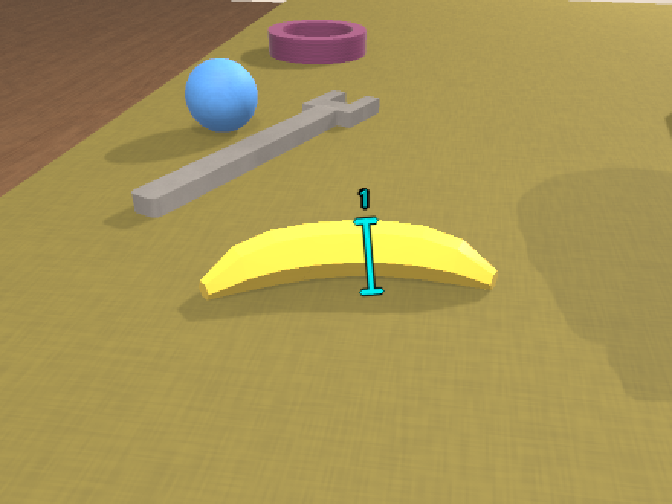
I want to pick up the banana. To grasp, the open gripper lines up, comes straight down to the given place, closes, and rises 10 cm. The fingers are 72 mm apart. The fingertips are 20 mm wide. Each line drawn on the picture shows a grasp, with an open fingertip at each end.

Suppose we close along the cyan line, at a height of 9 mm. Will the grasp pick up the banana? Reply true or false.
true
